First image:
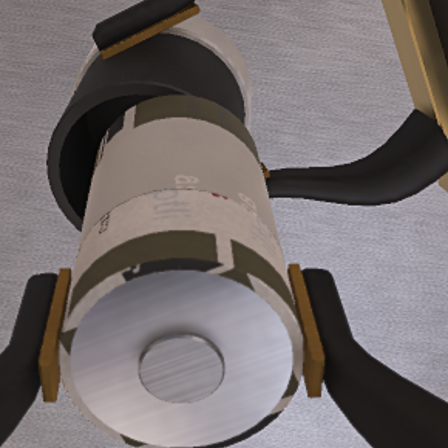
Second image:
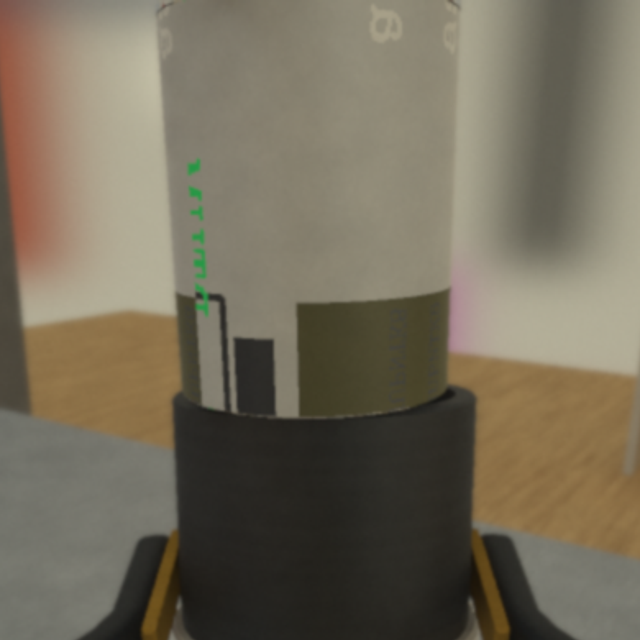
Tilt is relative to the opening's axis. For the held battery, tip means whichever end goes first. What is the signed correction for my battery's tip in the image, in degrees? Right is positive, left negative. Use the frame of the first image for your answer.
5°
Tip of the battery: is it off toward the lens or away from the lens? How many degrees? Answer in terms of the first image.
Away from the lens, 3°
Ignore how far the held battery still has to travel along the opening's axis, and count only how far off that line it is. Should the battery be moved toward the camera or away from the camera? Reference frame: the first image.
away from the camera
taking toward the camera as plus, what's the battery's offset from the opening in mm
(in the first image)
+3.4 mm
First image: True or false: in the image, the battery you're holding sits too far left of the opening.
False
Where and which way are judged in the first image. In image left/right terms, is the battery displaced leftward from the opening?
No
